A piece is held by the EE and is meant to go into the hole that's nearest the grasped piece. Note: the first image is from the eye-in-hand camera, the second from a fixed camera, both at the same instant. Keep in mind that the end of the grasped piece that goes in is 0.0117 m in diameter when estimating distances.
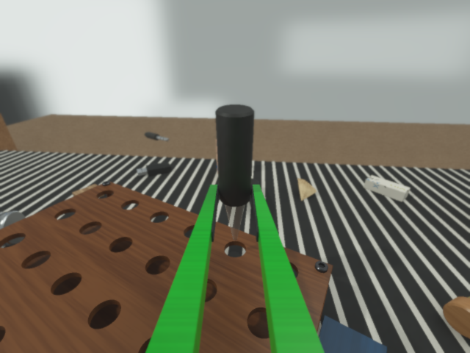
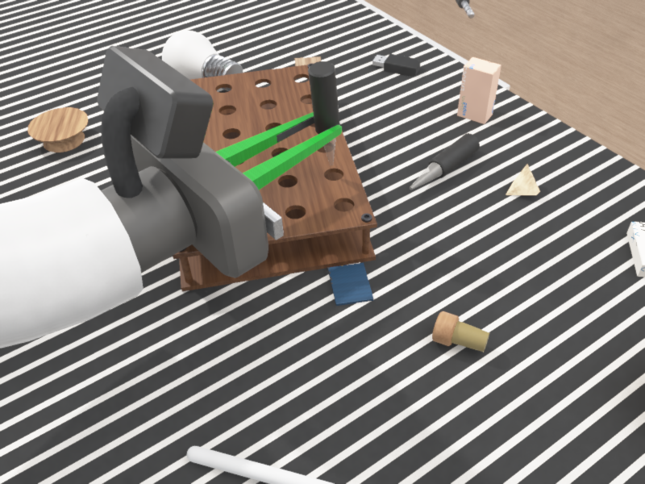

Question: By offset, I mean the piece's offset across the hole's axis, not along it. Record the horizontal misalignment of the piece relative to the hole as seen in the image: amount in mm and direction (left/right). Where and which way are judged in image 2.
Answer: 1 mm left
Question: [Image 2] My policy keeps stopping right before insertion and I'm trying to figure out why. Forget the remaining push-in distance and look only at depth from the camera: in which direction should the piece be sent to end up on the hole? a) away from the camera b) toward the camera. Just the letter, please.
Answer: a
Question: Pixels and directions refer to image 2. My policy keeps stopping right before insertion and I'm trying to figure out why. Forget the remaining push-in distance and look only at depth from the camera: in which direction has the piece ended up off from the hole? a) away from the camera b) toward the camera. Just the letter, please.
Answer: b
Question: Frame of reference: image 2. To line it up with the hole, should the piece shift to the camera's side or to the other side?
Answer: the other side
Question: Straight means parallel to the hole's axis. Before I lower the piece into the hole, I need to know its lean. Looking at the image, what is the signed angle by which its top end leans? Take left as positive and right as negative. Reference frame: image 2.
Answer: 4°
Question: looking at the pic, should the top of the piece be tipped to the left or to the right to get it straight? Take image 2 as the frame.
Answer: right
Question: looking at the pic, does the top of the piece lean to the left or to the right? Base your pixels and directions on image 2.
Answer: left
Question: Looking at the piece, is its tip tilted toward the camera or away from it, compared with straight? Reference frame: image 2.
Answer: away
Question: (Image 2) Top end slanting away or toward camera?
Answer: toward
